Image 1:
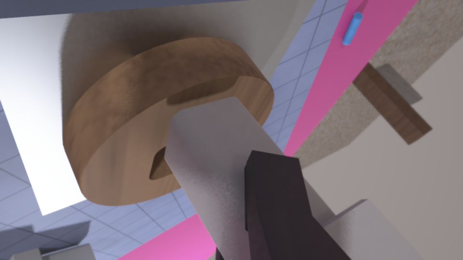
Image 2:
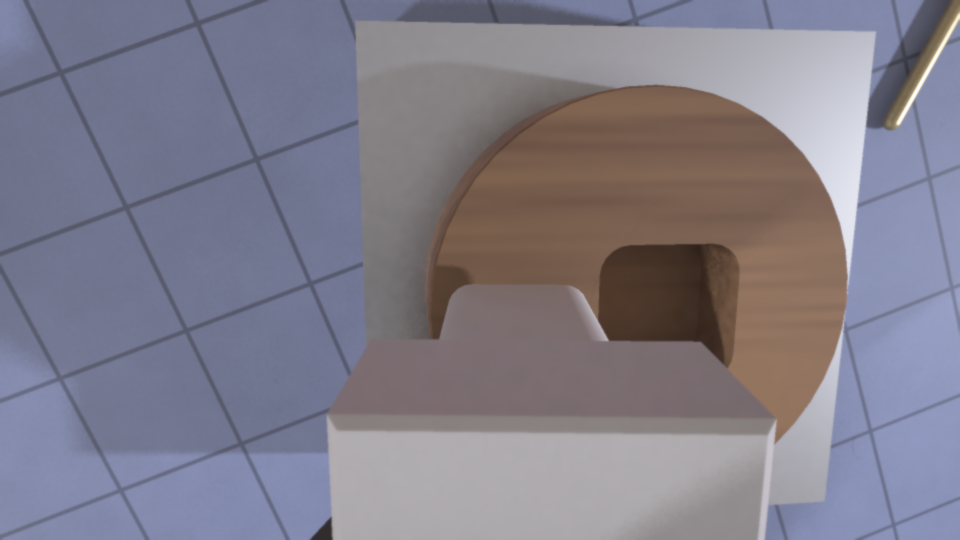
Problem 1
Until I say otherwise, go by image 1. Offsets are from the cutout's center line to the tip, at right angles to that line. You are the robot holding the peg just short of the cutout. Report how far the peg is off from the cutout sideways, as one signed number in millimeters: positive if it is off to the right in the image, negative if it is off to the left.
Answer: +11 mm
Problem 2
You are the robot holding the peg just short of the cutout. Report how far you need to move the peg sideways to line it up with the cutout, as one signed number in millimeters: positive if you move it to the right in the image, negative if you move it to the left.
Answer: -11 mm
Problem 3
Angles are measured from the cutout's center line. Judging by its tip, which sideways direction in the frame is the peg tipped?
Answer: Left
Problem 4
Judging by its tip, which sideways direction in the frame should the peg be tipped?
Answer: Right
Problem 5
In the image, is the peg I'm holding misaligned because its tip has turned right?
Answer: No
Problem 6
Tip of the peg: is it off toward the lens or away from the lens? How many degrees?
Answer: Away from the lens, 7°
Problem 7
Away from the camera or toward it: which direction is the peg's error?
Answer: Toward the camera.
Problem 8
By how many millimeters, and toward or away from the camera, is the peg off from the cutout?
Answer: 32 mm toward the camera.
